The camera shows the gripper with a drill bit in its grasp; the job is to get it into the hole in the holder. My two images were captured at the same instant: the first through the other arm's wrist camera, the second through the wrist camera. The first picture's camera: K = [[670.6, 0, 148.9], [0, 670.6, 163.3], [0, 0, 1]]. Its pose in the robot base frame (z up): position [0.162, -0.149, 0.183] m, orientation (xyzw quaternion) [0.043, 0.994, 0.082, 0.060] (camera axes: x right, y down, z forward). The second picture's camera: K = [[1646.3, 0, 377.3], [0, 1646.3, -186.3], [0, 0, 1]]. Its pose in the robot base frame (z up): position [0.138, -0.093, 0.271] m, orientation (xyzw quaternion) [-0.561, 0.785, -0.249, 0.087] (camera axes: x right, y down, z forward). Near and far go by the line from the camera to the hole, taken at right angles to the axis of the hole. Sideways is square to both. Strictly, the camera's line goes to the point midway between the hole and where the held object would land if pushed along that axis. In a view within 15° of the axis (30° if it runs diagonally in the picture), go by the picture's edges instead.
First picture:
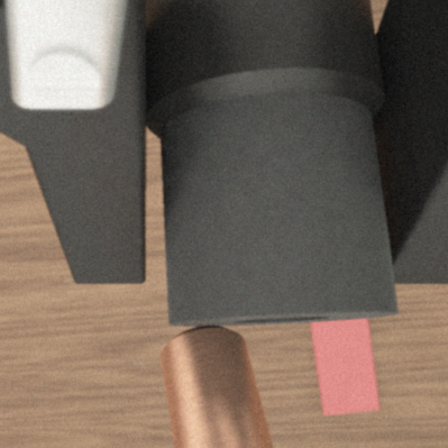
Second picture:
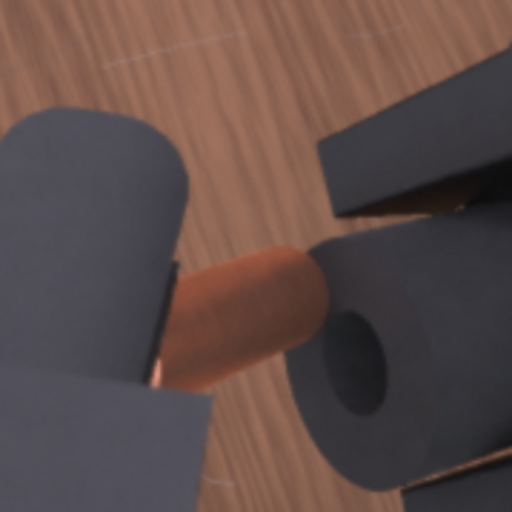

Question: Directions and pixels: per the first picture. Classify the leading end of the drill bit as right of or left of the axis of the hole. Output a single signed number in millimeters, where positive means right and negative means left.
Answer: -8
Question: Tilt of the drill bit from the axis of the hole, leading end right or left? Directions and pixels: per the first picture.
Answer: Left
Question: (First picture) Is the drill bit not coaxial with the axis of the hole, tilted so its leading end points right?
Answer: No
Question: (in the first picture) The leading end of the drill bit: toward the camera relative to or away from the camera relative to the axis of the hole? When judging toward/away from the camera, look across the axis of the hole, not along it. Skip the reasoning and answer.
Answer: Away
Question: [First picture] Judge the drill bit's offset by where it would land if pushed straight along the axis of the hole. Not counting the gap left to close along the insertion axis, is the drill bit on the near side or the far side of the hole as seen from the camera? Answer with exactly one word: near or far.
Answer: far
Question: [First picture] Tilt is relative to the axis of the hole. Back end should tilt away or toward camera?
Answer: away
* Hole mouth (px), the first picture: (280, 320)
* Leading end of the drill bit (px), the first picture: (201, 344)
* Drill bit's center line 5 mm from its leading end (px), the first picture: (211, 388)
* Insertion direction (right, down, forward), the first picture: [-0.04, -0.96, 0.27]
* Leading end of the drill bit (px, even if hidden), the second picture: (288, 294)
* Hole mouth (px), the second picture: (354, 362)
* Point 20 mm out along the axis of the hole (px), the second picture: (164, 417)
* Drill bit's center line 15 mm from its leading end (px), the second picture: (214, 322)
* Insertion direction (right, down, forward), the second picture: [0.78, -0.02, 0.63]
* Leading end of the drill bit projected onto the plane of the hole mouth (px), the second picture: (305, 289)
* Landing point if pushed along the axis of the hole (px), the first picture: (200, 325)
